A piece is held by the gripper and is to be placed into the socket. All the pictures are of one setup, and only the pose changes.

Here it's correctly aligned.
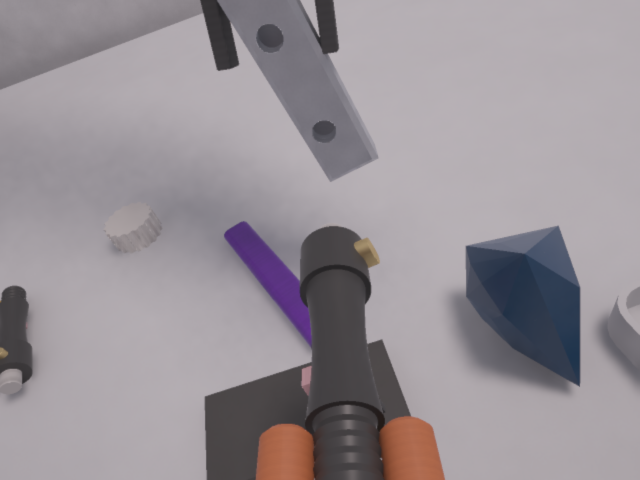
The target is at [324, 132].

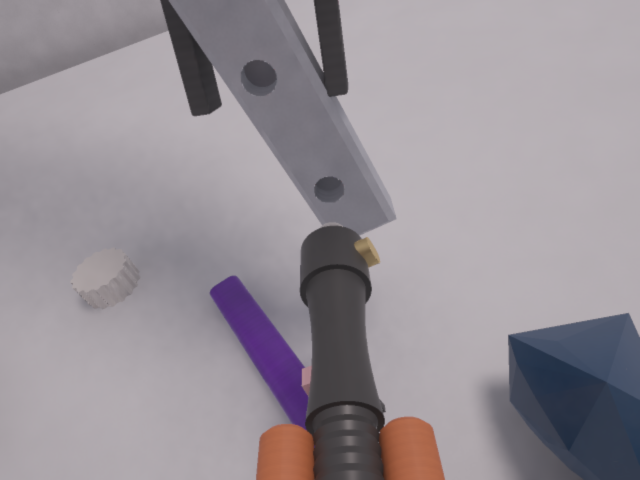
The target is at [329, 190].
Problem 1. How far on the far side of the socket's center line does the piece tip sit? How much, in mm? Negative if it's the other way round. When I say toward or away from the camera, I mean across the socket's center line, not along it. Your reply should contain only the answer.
0
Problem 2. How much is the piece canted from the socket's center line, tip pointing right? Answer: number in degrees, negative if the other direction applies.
0

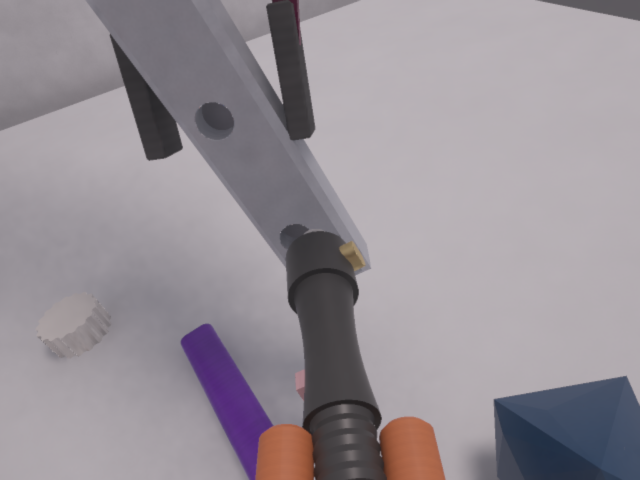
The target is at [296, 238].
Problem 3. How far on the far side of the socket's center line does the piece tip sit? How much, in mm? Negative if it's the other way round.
-3
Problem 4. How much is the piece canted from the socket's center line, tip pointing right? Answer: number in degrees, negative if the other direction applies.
-5

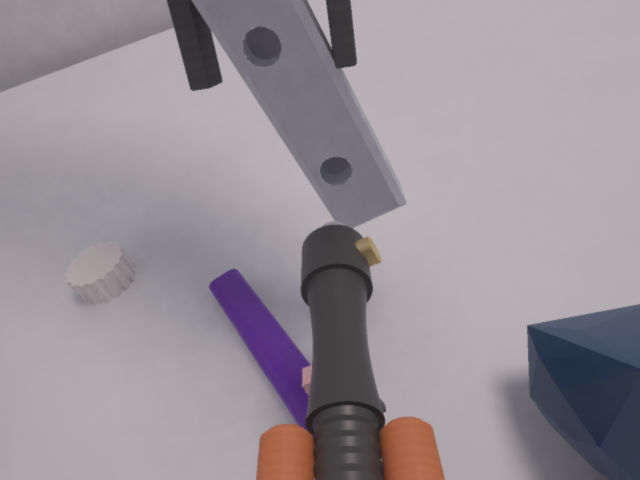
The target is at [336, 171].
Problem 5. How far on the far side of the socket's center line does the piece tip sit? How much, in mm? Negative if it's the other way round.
8
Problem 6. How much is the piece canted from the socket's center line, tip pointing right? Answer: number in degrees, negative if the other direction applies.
0

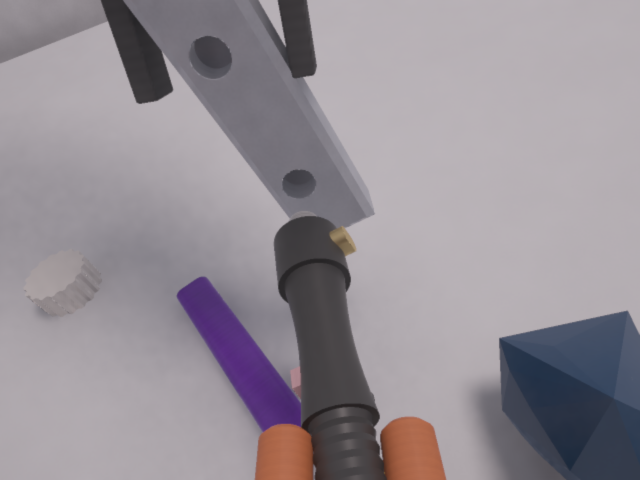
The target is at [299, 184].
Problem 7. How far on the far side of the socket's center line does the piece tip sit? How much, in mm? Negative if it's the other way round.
5
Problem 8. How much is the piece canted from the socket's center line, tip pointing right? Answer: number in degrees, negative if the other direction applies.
-4

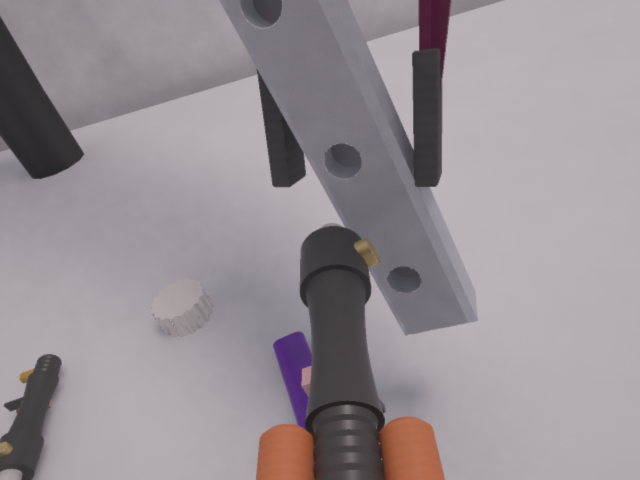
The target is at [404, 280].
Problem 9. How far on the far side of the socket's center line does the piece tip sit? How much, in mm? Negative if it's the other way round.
-11
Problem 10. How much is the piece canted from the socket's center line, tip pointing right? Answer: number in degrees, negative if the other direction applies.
-15

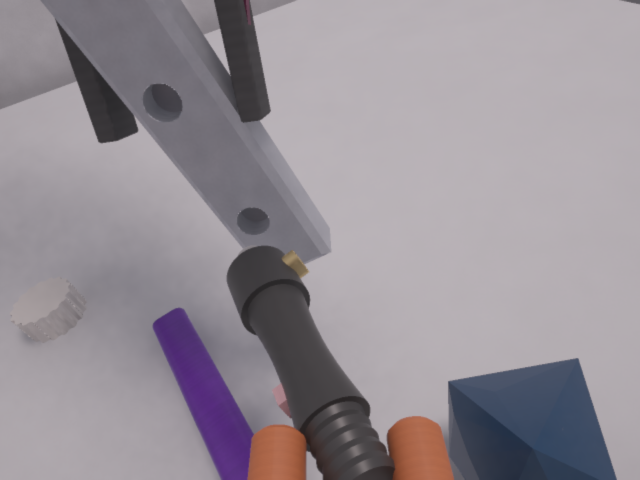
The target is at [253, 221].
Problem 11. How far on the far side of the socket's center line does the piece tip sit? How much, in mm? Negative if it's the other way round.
3
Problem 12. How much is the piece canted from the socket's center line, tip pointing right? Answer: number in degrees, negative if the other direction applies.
-21

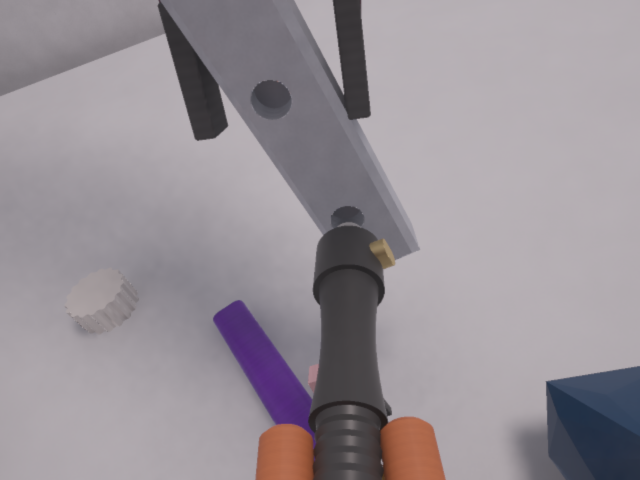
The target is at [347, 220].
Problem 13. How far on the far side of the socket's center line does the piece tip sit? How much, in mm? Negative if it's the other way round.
1
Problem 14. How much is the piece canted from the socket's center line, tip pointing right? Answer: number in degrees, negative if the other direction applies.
4
